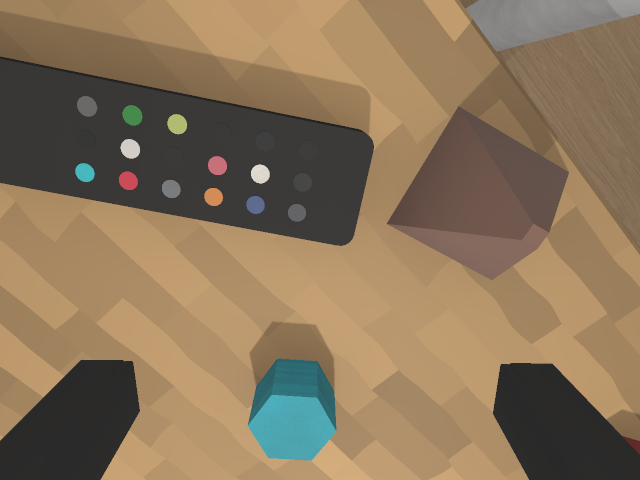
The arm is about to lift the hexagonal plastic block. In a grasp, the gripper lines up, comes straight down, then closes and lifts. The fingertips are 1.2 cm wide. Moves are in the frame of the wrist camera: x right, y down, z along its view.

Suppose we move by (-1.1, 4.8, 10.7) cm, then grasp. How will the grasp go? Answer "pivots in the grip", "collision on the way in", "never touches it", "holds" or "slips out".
holds

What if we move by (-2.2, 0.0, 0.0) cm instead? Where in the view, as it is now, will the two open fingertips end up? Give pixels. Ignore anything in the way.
(28, 385) and (387, 388)

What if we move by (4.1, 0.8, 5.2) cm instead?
(328, 355) and (555, 357)

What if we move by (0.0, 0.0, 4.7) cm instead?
(199, 336) and (435, 337)

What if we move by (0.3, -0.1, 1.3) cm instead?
(172, 361) and (484, 364)

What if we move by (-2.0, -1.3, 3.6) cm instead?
(121, 299) and (377, 301)
